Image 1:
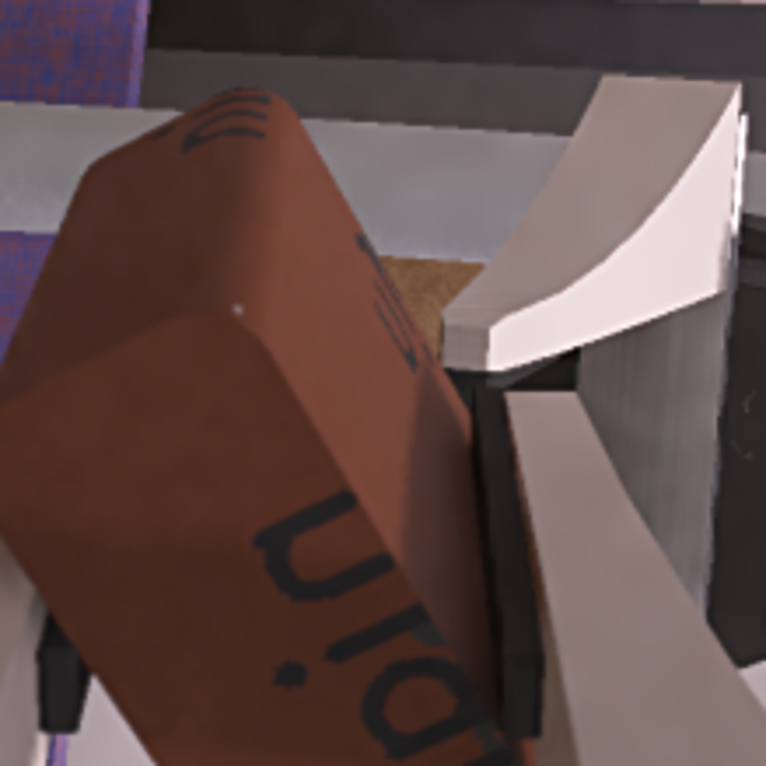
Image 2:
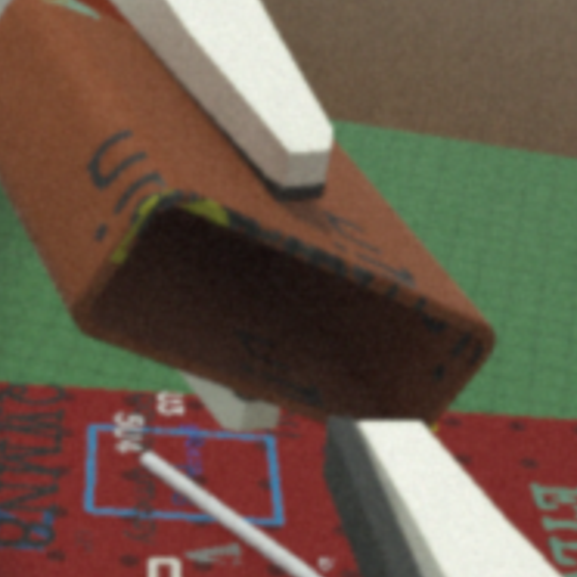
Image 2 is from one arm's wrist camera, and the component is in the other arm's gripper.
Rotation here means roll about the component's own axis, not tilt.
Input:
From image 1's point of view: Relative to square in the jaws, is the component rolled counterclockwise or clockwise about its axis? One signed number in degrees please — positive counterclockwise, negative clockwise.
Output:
+29
